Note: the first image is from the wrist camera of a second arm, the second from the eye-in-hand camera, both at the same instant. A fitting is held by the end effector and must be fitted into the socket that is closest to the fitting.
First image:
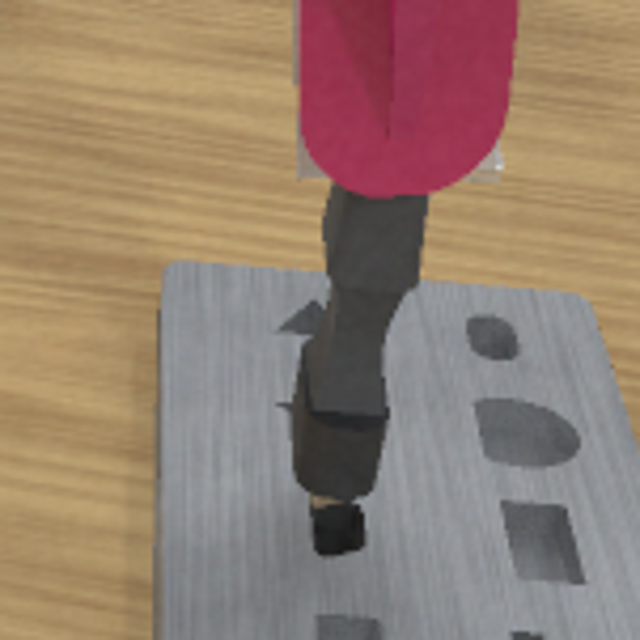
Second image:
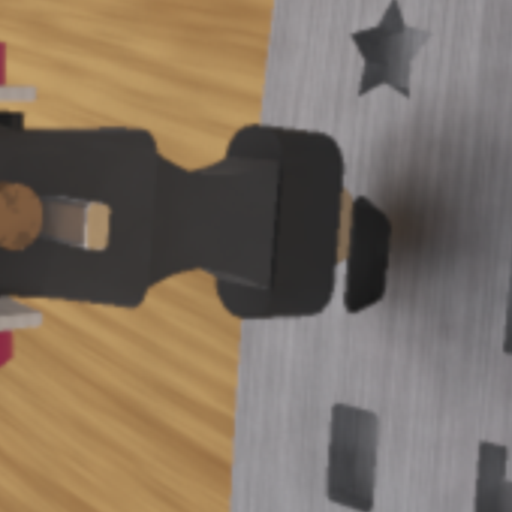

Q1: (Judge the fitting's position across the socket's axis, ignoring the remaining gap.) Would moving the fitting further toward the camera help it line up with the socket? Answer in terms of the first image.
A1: Yes
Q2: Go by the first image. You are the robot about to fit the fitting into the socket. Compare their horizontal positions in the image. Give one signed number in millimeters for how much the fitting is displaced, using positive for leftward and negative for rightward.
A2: +2.8 mm
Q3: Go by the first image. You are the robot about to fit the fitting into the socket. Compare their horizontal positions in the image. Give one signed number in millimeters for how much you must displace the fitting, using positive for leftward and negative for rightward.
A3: -2.8 mm
